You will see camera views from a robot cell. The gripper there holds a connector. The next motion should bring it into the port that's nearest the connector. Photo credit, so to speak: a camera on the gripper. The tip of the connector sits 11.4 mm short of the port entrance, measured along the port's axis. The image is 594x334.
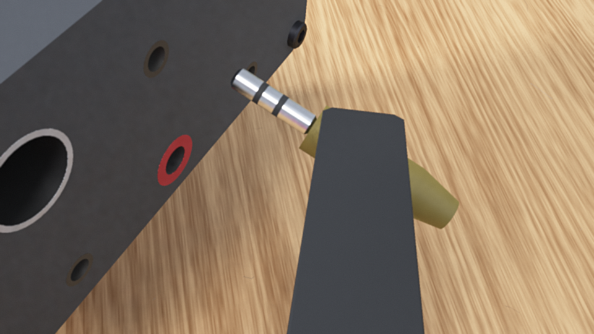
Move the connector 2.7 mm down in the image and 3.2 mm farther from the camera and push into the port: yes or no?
No. That move goes the wrong way. Swing the connector's rear end 8° up in the image and 13° closer to the camera, pivoting on its tip. Move the connector 2.7 mm down in the image and 3.2 mm closer to the camera. Then slide it straight in.
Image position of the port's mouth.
(156,59)
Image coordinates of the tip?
(234,76)
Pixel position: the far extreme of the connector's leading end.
(236,76)
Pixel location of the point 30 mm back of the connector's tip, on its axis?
(401,184)
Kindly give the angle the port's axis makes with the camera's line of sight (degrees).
60°
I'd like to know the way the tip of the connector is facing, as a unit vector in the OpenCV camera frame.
[-0.84, -0.54, 0.00]
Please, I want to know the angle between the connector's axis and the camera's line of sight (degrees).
80°
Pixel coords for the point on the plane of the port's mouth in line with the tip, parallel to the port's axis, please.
(173,47)
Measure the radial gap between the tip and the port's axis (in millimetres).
4.2 mm
